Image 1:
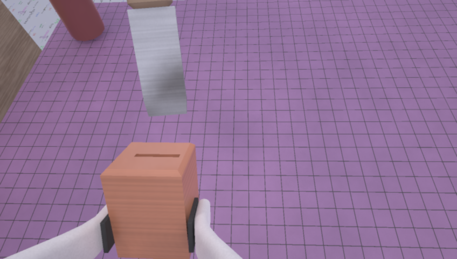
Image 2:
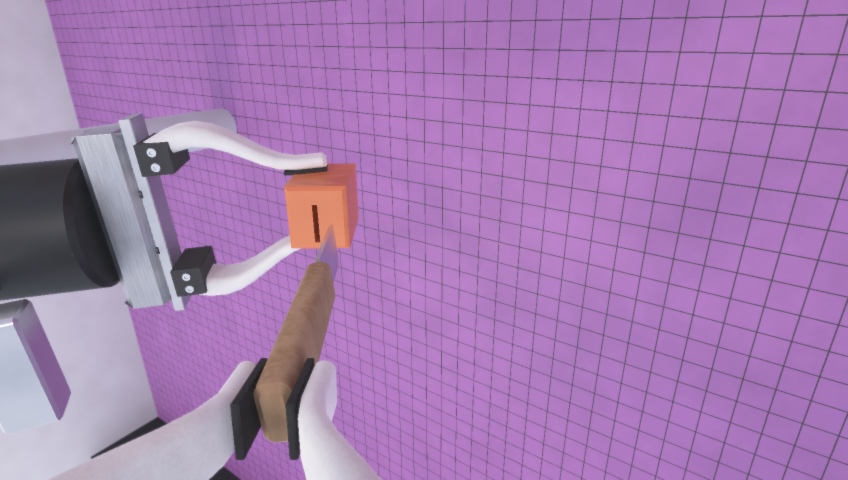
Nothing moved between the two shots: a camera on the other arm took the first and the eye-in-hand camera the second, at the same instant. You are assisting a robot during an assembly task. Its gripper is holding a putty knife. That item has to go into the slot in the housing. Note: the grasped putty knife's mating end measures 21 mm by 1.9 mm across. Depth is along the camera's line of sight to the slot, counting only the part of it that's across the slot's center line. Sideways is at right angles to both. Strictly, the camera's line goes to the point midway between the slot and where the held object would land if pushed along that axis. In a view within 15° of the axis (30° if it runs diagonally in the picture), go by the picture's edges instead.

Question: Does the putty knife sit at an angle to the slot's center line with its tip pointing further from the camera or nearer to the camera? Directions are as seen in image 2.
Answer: further

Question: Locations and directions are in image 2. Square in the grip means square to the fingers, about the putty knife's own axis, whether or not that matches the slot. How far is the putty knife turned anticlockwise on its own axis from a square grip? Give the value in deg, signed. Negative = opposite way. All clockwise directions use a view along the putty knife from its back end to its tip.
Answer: 6

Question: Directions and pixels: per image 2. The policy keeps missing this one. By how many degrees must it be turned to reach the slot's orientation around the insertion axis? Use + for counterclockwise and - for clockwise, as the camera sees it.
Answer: -5°

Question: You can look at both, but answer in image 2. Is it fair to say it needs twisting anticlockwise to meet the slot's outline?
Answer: No
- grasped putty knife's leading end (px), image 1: (168, 114)
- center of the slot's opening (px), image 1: (157, 155)
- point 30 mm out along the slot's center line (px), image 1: (149, 94)
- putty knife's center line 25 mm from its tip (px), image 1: (160, 64)
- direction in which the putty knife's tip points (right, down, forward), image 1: [0.07, 0.94, 0.33]
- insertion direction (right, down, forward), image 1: [0.02, 0.93, 0.37]
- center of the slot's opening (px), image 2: (316, 224)
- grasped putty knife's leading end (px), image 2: (334, 242)
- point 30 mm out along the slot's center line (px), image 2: (305, 246)
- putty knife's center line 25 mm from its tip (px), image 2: (328, 260)
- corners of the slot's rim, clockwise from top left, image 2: (311, 205), (317, 205), (320, 242), (315, 242)
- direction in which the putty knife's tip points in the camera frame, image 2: [-0.05, -0.34, 0.94]
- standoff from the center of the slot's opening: 17 mm
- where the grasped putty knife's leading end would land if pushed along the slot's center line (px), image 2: (339, 230)
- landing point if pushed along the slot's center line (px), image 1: (171, 144)

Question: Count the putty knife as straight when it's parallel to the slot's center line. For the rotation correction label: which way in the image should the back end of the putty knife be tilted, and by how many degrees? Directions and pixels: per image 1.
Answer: Right, 3°

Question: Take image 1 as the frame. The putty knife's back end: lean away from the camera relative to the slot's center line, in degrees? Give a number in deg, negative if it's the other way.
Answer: 3

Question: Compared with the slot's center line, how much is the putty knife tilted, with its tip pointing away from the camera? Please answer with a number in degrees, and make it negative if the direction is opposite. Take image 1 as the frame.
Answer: -3
